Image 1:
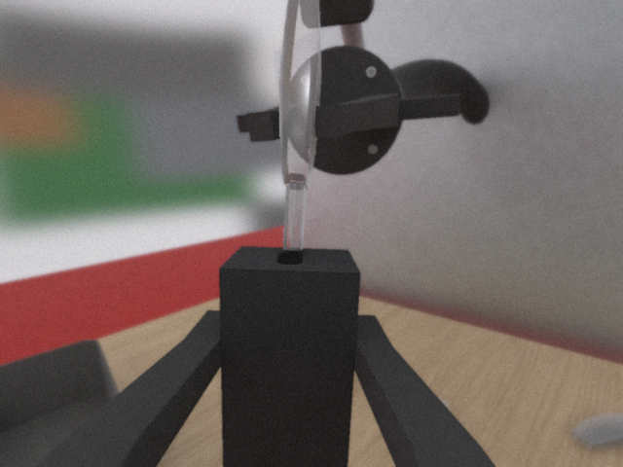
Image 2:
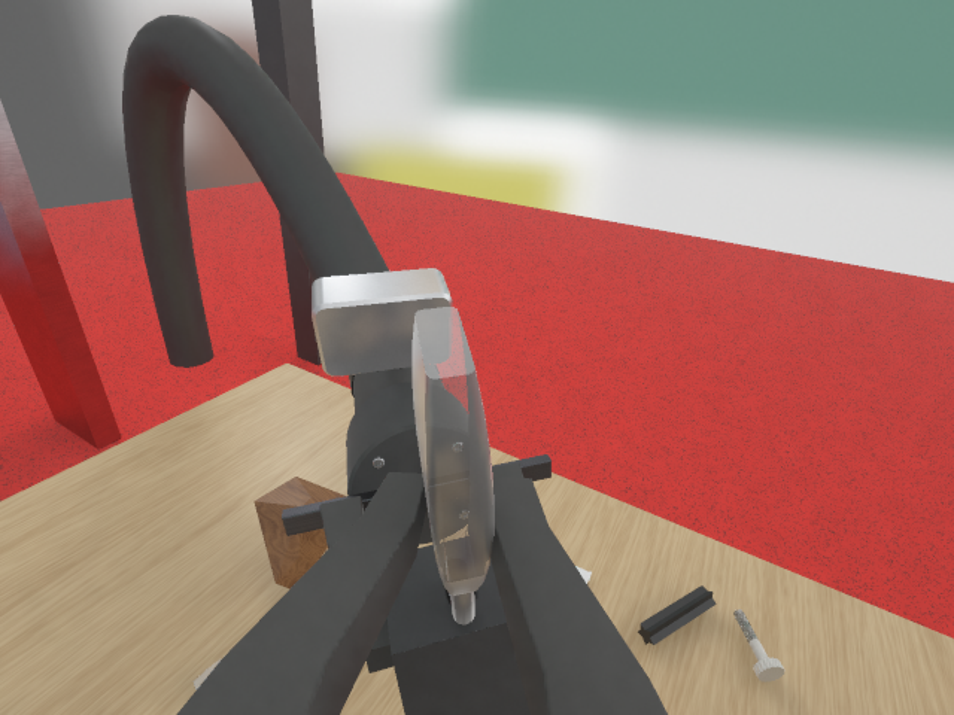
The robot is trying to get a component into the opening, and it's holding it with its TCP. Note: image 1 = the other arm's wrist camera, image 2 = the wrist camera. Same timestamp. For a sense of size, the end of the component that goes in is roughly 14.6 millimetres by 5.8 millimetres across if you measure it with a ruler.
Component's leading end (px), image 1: (293, 249)
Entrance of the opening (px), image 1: (290, 257)
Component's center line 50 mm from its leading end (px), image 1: (301, 102)
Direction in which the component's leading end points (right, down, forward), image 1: [-0.05, 1.00, 0.01]
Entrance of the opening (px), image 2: (458, 581)
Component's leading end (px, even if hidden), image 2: (461, 597)
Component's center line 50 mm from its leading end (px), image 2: (453, 489)
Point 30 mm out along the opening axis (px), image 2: (451, 506)
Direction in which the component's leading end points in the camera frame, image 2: [0.01, 0.75, 0.66]
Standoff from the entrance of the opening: 1.4 mm
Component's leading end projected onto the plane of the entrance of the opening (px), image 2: (461, 600)
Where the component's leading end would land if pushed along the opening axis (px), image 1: (293, 253)

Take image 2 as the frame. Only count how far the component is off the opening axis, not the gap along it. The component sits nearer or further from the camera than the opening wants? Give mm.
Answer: Nearer, 6.0 mm.

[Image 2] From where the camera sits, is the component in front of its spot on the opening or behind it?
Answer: in front

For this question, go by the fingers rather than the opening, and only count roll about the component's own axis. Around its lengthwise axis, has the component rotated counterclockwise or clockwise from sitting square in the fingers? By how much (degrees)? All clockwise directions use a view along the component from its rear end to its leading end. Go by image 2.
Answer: Counterclockwise, 14.0 degrees

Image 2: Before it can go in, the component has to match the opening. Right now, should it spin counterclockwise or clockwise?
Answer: counterclockwise

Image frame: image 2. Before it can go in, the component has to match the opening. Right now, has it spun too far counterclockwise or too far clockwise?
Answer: clockwise

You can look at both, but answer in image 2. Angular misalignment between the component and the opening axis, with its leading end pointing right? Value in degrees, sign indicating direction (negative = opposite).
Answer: -0.4

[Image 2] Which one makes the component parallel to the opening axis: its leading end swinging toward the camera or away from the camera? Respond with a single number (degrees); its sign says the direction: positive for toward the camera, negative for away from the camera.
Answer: 10.4

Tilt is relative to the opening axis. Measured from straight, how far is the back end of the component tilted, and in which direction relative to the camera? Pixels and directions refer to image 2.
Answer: 10.4°, toward the camera

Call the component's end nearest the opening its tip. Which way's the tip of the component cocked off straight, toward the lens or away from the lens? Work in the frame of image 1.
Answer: Toward

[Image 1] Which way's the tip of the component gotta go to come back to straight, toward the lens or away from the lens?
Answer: Away
